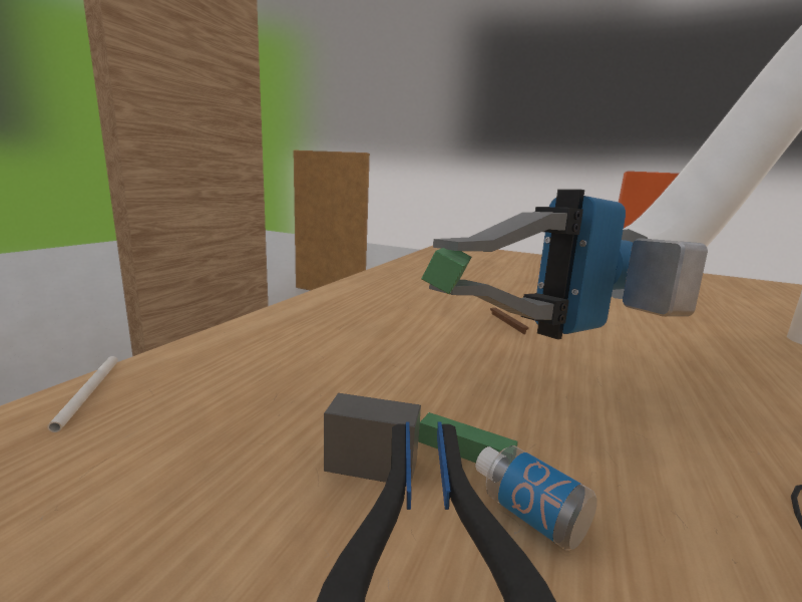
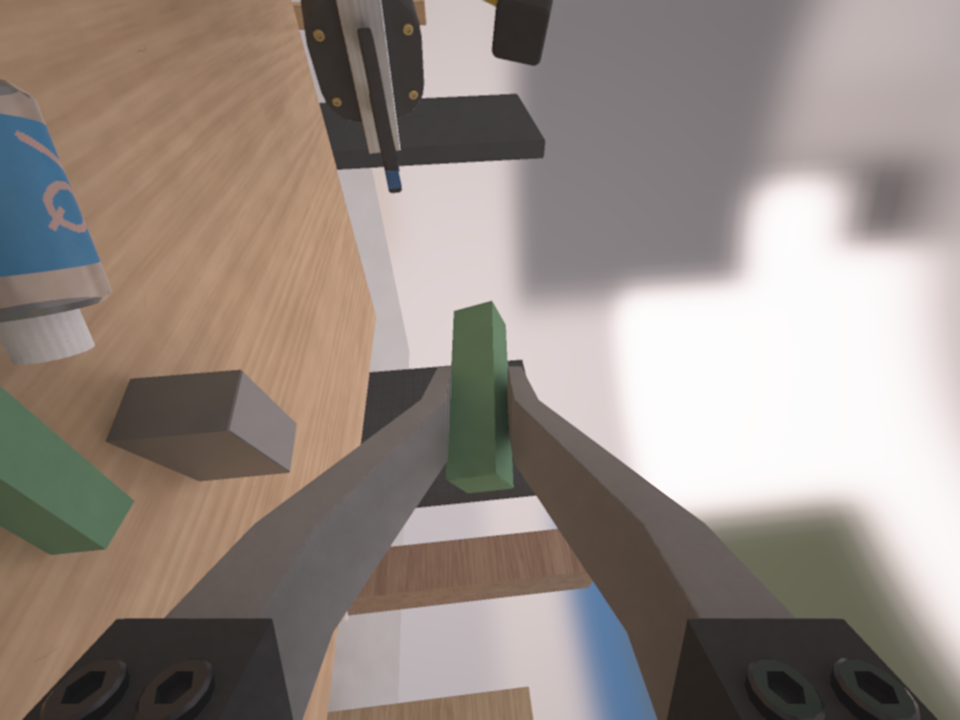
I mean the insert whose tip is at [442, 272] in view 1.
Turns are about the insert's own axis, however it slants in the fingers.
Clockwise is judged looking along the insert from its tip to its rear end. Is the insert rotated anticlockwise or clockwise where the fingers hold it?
clockwise
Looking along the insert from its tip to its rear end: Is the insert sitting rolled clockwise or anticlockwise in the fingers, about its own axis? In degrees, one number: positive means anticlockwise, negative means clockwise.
-22
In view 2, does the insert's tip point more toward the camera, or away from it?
away
